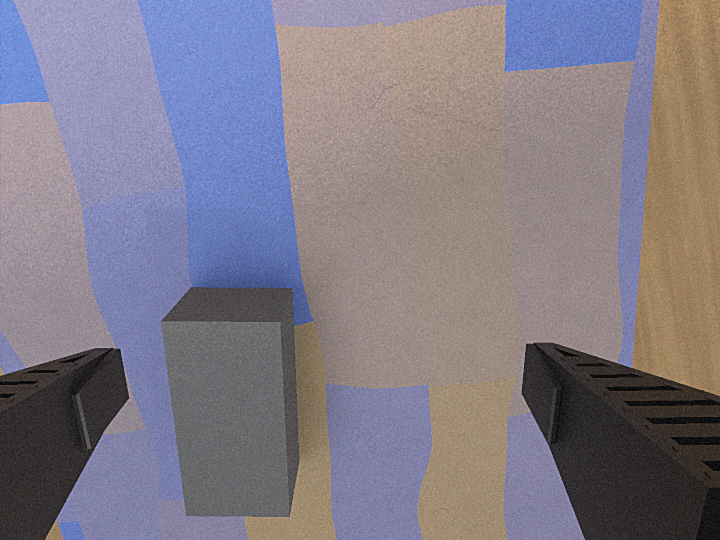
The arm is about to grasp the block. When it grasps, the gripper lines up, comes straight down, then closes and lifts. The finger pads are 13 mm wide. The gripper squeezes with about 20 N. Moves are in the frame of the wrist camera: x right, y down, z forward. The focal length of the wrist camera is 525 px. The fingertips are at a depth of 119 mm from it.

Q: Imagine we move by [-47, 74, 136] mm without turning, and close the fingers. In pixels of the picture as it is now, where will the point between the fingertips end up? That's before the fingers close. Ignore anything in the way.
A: [245, 469]

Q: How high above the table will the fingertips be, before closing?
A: 21 mm

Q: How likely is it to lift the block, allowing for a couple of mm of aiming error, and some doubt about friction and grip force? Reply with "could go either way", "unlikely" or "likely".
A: likely
